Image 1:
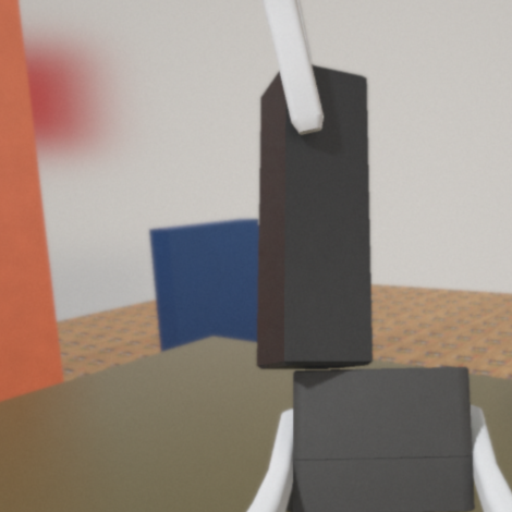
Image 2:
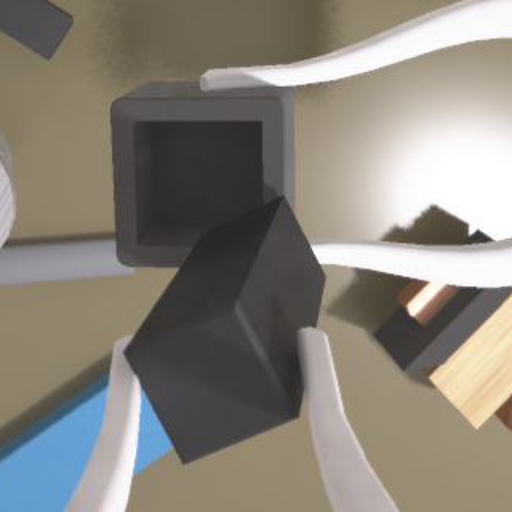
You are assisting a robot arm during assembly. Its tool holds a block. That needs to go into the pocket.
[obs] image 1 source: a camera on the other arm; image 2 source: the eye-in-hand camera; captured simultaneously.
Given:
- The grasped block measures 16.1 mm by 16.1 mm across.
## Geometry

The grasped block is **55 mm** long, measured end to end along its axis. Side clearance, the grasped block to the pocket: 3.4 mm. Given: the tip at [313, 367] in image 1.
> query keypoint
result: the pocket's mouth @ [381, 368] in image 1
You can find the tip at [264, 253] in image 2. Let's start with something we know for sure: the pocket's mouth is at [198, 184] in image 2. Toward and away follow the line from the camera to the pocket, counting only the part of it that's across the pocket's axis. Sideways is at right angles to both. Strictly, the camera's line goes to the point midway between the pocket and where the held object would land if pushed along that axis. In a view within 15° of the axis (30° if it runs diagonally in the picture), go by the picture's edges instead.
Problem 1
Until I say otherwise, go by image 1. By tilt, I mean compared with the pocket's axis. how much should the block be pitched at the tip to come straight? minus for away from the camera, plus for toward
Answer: -2°
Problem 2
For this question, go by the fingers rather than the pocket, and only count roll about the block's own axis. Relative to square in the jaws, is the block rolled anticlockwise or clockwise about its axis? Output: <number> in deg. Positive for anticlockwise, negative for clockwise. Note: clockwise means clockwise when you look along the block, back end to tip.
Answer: 26
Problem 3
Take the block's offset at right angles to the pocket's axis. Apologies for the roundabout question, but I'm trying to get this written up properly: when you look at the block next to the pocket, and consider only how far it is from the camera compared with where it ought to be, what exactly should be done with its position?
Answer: Move it farther from the camera
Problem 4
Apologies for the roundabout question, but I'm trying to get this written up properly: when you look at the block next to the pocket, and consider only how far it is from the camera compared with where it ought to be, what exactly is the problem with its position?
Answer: It's too close to the camera
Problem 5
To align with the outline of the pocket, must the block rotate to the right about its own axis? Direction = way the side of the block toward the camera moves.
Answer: no
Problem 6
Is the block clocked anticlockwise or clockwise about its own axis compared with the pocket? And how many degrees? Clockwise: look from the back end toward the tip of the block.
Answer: 27 degrees anticlockwise
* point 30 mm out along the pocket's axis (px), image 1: [377, 220]
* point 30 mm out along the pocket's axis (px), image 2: [165, 230]
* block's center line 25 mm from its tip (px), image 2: [244, 302]
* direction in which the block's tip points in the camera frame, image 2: [0.18, -0.17, 0.97]
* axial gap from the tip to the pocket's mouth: 0.4 mm
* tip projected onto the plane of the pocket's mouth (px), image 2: [265, 252]
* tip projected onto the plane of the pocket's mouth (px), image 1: [313, 370]
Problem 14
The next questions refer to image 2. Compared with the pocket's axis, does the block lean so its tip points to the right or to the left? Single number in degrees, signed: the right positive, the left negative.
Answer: 2
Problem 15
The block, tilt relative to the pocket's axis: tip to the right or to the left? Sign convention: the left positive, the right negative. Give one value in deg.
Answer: -2
